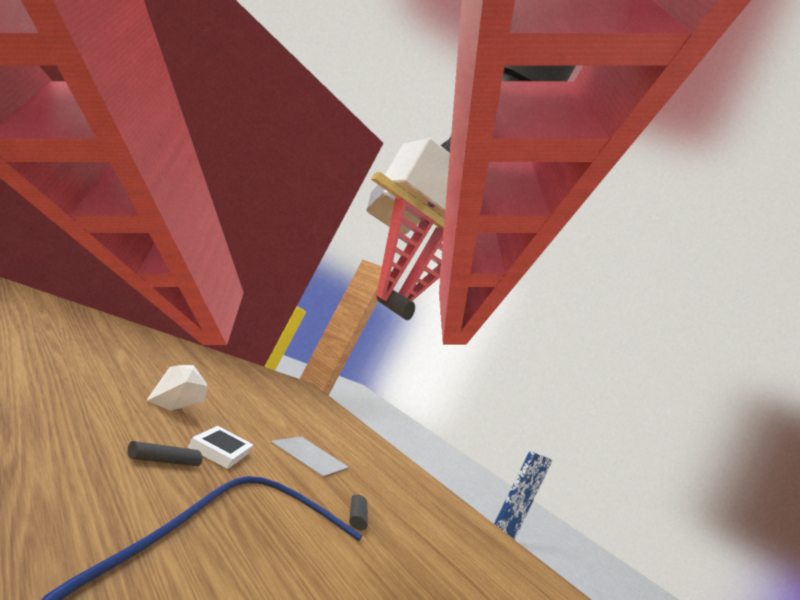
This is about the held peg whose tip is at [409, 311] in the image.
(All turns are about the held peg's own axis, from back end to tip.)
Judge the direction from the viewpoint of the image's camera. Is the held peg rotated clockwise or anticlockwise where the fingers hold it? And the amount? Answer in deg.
anticlockwise, 19 deg
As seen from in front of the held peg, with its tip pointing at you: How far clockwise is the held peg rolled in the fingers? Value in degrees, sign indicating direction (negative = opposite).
-19
